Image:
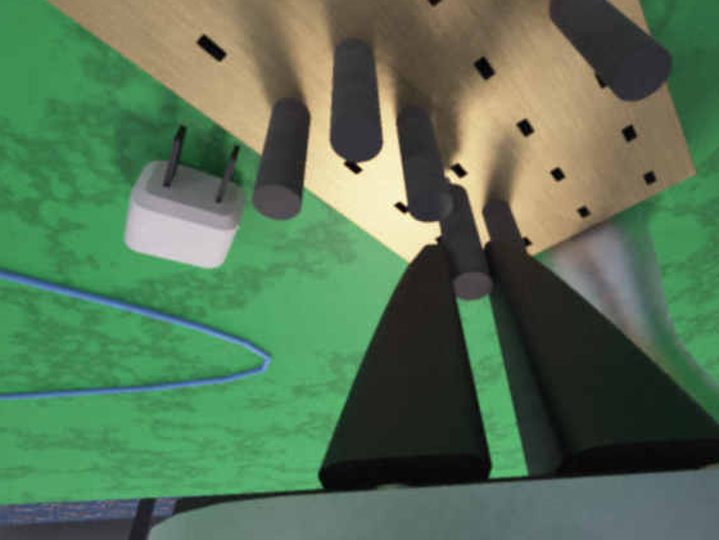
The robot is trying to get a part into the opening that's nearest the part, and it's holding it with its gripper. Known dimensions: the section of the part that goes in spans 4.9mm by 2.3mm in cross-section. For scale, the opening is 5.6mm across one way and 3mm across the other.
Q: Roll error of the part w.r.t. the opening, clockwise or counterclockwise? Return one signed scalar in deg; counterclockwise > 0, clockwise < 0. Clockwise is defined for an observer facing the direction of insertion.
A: -12

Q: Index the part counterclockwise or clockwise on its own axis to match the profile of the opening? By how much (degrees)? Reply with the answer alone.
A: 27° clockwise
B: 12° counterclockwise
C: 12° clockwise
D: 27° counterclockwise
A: B

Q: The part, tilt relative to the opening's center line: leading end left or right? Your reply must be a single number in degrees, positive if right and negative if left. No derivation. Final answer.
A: 1

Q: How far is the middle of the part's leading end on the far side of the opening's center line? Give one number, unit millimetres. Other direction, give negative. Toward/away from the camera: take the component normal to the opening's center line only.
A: 0.1

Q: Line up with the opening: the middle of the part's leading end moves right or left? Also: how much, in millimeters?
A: right, 3.8 mm

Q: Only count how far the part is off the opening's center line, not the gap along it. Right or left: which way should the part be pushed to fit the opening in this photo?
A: It should be pushed to the right.

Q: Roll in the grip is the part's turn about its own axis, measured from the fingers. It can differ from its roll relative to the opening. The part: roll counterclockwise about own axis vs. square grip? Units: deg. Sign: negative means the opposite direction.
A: 25

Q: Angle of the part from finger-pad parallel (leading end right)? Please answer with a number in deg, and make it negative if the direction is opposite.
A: 0

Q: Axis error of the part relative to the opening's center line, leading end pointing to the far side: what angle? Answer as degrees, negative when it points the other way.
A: 5

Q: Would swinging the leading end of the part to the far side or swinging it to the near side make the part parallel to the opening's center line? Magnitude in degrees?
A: near side, 5°

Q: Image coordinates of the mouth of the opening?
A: [459, 170]

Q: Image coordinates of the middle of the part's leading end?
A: [447, 181]

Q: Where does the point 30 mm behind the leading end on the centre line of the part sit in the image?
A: [465, 261]

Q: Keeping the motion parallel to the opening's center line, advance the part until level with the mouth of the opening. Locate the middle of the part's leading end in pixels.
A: [445, 174]

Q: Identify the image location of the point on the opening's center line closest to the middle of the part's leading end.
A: [461, 177]

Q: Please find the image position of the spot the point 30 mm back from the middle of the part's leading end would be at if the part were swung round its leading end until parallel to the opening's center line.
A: [469, 268]
